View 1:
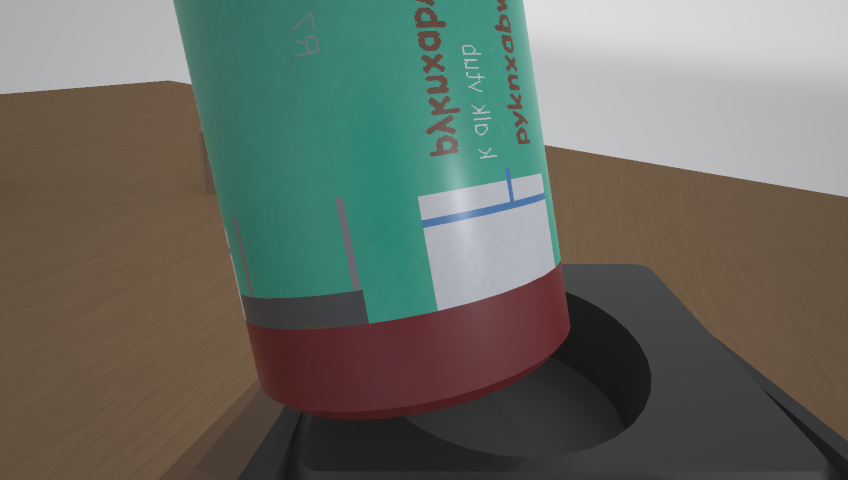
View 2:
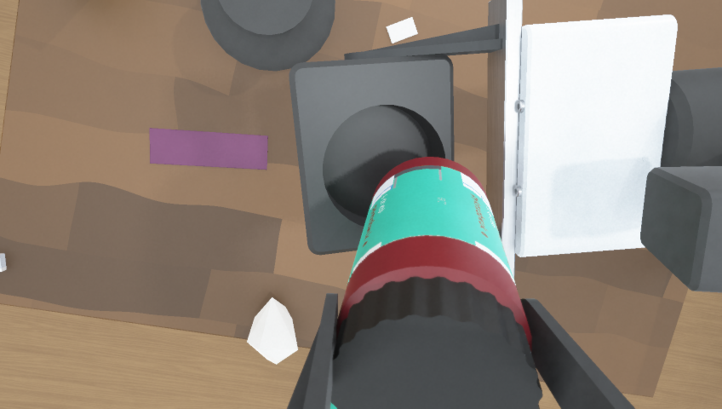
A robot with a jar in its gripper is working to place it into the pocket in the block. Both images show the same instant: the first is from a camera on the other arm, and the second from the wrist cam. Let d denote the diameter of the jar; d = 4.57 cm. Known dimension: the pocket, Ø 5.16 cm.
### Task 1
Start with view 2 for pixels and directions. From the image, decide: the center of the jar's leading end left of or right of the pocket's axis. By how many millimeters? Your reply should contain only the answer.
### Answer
Right, 16 mm

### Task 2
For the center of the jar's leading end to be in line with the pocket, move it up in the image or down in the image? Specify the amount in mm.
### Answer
Up, 15 mm

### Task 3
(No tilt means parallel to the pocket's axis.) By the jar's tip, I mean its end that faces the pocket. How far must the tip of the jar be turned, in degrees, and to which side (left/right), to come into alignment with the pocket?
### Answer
17 degrees, left

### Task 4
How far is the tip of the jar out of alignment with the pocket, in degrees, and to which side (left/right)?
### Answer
17 degrees, right

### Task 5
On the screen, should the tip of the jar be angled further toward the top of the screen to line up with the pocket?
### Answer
No
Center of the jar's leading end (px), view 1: (417, 349)
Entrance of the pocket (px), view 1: (503, 343)
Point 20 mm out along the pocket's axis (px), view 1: (511, 248)
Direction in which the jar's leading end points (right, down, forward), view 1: [0.17, 0.98, 0.11]
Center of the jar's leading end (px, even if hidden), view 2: (428, 209)
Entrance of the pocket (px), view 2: (385, 169)
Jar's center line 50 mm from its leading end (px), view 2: (429, 285)
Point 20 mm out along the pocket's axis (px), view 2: (397, 178)
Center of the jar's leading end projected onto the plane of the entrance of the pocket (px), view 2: (421, 203)
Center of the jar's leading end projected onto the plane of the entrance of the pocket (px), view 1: (417, 399)

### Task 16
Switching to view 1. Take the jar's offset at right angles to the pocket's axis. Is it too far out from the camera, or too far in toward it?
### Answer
Too far in toward the camera, 16 mm.

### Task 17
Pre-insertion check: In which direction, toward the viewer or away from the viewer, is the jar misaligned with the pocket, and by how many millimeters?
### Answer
Toward the viewer, 16 mm
